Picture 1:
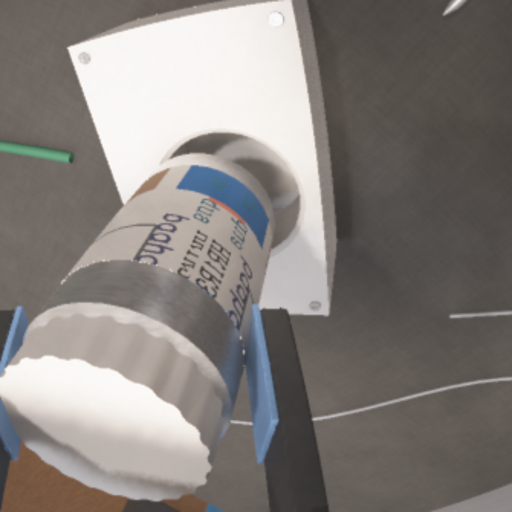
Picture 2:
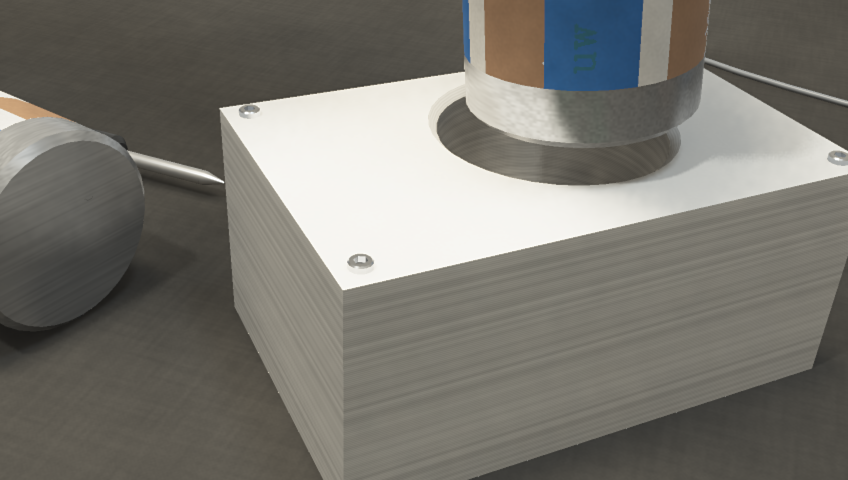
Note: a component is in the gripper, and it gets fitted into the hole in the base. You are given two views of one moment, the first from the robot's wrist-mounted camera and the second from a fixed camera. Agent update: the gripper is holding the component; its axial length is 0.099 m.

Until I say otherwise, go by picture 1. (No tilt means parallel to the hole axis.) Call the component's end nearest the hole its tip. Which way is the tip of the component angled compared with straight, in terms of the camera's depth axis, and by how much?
Away from the camera, 5°

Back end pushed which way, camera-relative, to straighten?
Away from the camera.

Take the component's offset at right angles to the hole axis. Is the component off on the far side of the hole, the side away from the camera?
Yes

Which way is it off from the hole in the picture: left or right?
Left

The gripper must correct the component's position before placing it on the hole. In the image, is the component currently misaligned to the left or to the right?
To the left

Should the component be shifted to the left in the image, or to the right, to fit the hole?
It should be shifted to the right.
